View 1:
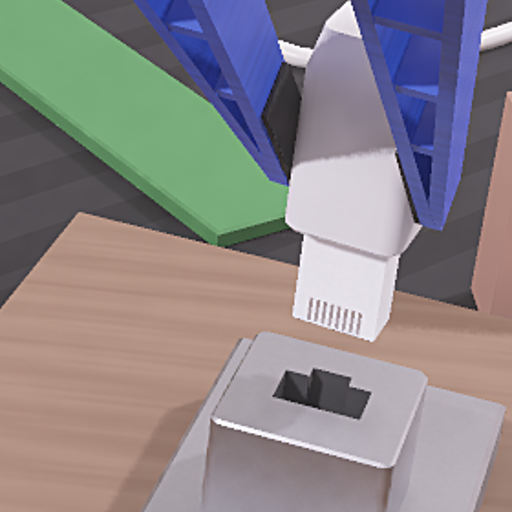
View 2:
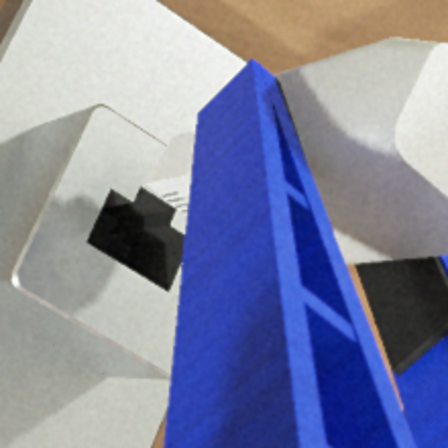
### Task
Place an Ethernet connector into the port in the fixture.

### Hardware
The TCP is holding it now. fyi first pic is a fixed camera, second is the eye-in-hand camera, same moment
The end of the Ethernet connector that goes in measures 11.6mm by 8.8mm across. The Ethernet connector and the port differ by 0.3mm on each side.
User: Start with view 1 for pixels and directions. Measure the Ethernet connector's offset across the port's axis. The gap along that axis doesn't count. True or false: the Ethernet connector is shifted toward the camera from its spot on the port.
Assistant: False
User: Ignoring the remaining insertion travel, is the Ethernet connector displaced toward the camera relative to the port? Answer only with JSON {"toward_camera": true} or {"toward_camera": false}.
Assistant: {"toward_camera": false}
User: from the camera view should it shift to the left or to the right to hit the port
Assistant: to the left
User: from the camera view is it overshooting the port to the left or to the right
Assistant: to the right
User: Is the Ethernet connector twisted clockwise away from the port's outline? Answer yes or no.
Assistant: Yes
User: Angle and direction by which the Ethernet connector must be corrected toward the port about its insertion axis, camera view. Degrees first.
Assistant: 6° counterclockwise
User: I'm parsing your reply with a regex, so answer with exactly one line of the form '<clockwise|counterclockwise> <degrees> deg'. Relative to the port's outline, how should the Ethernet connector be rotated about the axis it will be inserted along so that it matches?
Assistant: counterclockwise 6 deg
